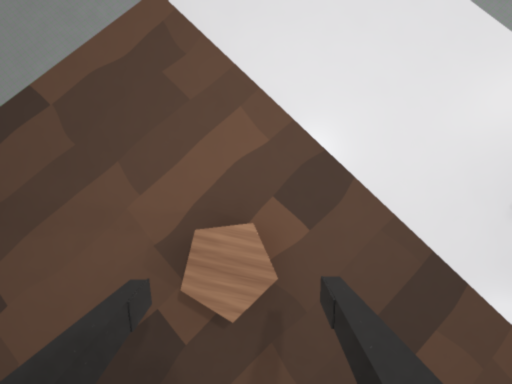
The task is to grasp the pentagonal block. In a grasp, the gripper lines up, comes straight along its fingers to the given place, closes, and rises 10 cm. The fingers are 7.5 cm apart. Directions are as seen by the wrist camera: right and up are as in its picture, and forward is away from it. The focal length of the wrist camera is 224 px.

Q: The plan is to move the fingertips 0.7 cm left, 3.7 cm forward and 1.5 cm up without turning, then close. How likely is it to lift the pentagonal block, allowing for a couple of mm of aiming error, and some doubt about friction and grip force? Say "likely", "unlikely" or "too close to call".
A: unlikely

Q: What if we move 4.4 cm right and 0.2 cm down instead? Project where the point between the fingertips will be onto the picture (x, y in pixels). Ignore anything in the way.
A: (335, 295)

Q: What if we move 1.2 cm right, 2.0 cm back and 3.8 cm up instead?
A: (262, 208)
